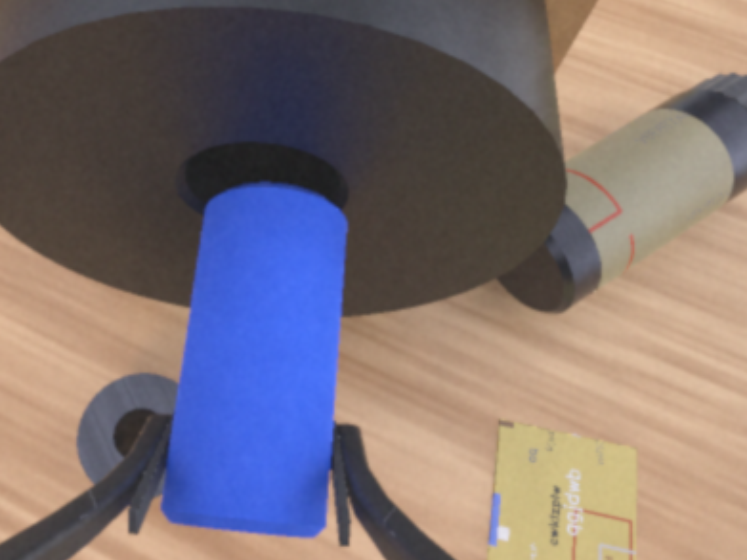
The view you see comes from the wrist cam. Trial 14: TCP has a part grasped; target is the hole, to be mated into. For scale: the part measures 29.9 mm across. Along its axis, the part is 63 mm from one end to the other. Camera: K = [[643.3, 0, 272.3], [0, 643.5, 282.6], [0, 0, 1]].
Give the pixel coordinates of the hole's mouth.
(261, 192)

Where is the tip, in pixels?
(276, 212)

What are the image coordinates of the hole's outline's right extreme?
(339, 199)

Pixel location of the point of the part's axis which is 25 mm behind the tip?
(264, 326)

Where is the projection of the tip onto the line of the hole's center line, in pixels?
(261, 198)

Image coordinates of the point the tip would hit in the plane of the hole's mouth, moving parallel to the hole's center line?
(277, 207)

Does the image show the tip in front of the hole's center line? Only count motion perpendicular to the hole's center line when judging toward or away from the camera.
no

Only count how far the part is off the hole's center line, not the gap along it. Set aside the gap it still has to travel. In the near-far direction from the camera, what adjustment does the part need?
Move it nearer the camera.

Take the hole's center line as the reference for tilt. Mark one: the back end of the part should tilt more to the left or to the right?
right

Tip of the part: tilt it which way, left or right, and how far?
1.6° to the left

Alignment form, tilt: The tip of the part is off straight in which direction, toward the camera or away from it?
The tip is off straight by 2.4° toward the camera.

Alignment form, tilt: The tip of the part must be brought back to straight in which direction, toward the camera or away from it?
The tip must be brought back 2.4° away from the camera.
